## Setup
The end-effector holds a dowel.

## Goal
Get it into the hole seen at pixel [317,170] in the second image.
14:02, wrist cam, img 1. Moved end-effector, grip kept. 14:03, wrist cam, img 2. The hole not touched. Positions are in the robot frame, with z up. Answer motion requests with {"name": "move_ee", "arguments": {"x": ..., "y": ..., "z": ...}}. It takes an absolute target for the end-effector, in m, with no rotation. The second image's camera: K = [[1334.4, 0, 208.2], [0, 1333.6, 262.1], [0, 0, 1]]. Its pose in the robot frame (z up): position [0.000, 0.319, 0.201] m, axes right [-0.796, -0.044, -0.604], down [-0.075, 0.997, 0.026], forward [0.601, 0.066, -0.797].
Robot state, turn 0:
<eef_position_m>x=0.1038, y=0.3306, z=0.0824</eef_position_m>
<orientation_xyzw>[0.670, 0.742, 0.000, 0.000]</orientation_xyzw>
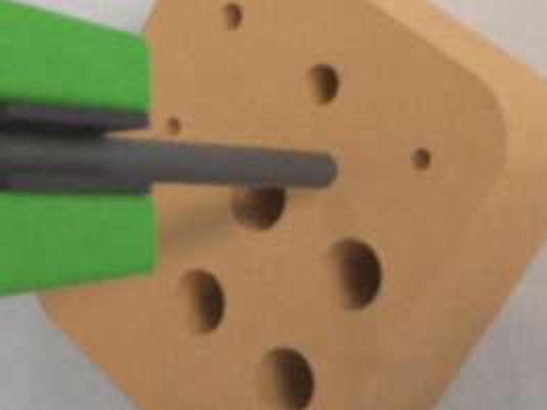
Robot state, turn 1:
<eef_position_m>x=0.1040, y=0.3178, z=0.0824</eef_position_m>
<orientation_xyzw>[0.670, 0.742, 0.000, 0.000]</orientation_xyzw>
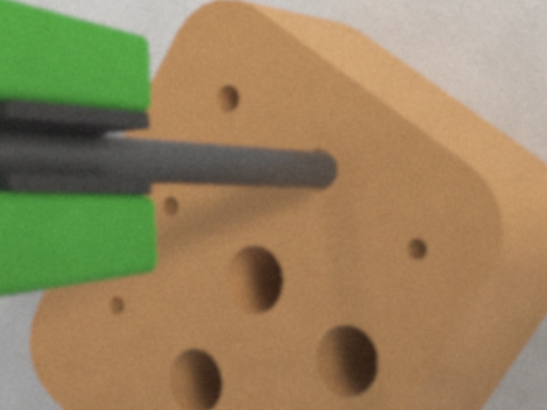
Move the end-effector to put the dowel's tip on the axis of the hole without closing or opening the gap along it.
{"name": "move_ee", "arguments": {"x": 0.1064, "y": 0.3178, "z": 0.0824}}
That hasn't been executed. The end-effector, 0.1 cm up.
{"name": "move_ee", "arguments": {"x": 0.1040, "y": 0.3178, "z": 0.0834}}
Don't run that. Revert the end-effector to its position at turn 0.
{"name": "move_ee", "arguments": {"x": 0.1038, "y": 0.3306, "z": 0.0824}}
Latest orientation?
[0.670, 0.742, 0.000, 0.000]
